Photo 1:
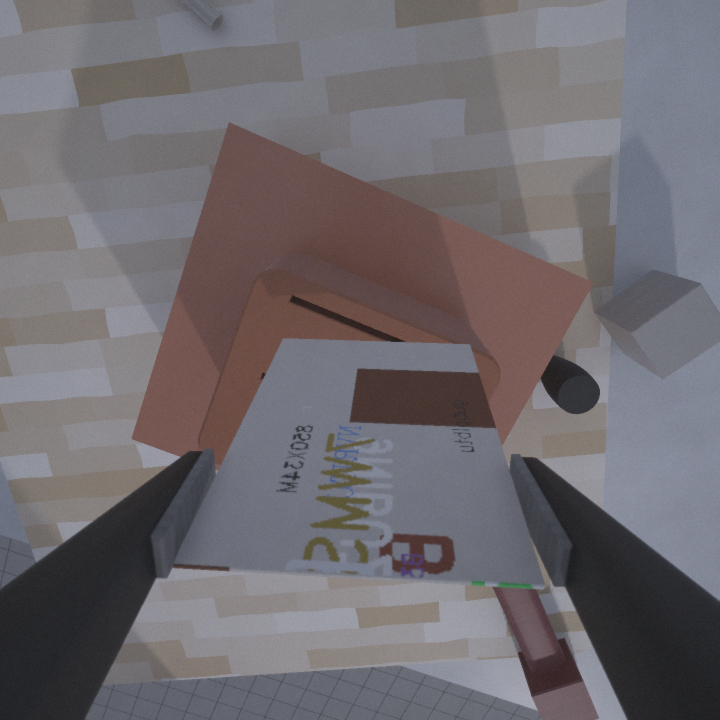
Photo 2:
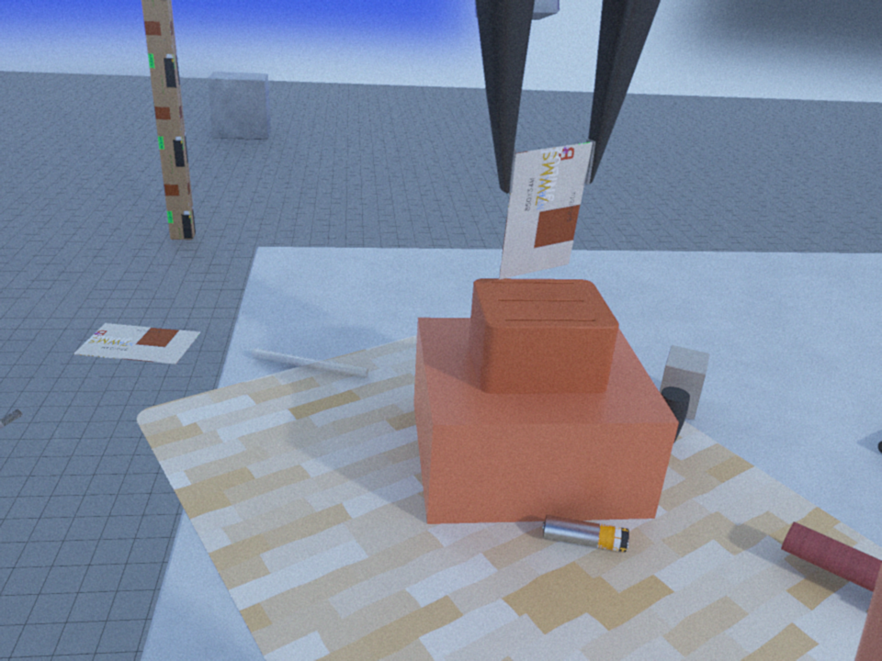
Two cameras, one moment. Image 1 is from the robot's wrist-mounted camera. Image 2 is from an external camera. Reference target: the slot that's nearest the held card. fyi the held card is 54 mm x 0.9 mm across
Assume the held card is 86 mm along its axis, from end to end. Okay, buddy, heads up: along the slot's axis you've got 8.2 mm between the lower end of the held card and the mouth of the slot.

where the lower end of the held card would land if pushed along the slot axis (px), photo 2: [533, 282]
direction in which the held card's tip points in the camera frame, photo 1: [0.07, -0.43, 0.90]
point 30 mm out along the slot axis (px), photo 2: [537, 240]
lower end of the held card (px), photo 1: [375, 342]
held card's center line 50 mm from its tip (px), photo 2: [545, 202]
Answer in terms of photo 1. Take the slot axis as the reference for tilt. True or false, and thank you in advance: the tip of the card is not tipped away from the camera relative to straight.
True
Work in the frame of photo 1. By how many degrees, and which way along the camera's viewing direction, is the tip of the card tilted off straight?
7° toward the camera
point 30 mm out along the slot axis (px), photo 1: [377, 364]
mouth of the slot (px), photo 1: [375, 333]
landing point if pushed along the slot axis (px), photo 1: [375, 335]
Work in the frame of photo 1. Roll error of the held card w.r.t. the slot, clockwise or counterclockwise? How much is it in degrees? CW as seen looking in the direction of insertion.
counterclockwise, 22°
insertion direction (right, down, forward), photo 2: [-0.05, 0.88, 0.47]
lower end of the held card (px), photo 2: [534, 271]
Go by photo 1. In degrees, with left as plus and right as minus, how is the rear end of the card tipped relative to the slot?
+3°
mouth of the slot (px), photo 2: [532, 282]
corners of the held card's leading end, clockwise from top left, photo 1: [288, 338], [465, 343], [464, 346], [288, 341]
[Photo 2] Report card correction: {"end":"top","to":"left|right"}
{"end":"top","to":"left"}
